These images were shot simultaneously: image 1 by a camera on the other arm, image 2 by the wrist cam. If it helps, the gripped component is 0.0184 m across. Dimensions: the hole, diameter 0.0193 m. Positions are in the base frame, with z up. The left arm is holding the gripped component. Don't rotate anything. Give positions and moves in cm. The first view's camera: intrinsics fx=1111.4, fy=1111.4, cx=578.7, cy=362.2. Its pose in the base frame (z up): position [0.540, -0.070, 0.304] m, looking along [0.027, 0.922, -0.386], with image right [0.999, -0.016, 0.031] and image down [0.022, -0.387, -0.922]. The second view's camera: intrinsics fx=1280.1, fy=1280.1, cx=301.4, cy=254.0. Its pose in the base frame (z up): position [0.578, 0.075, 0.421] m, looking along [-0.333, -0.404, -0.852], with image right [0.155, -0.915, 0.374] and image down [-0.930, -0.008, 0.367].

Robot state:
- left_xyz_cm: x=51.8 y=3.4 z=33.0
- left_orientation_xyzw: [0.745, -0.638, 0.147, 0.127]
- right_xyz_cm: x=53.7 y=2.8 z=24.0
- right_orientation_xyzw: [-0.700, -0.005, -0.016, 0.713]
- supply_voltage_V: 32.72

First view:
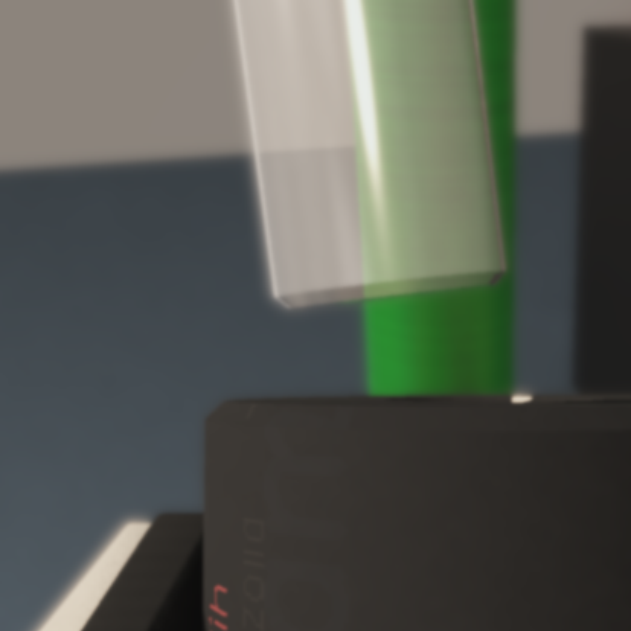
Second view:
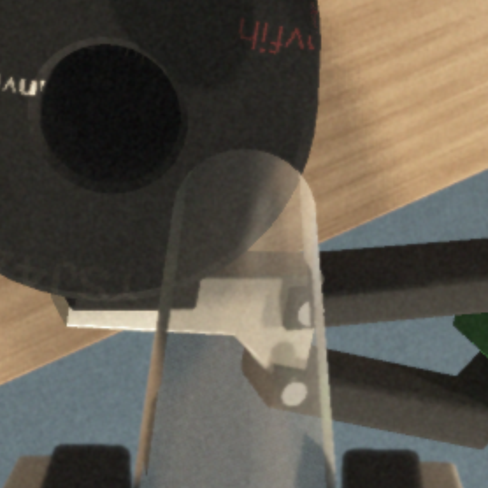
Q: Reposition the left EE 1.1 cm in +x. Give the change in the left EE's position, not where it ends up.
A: x=1.1 y=0.0 z=0.0
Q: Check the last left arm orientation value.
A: [0.745, -0.638, 0.147, 0.127]
